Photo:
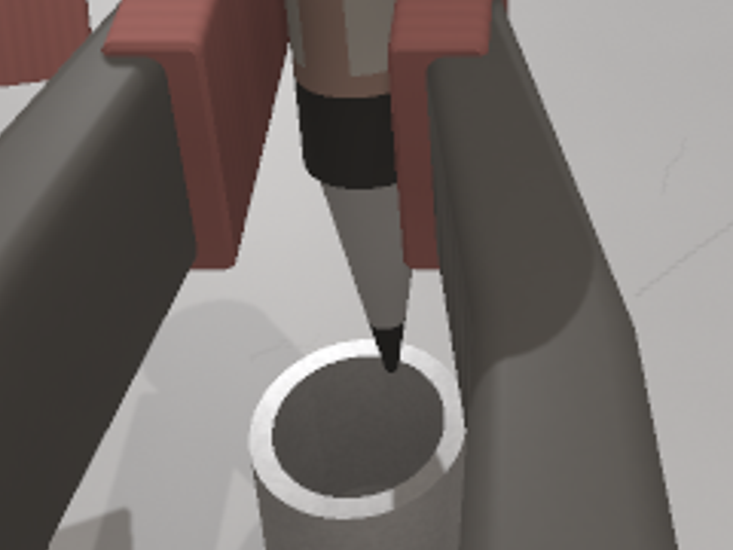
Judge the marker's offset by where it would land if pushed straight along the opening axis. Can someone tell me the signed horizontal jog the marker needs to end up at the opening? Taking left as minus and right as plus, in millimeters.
-4.2 mm

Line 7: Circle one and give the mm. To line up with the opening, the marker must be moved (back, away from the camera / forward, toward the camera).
Forward, toward the camera, 6.6 mm

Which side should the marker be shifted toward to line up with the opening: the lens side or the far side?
the lens side

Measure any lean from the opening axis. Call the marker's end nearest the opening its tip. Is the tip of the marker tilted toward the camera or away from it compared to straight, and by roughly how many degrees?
Toward the camera, 9°

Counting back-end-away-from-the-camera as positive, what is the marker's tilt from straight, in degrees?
9 degrees

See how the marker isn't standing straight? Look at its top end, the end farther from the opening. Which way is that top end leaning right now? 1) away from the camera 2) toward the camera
1
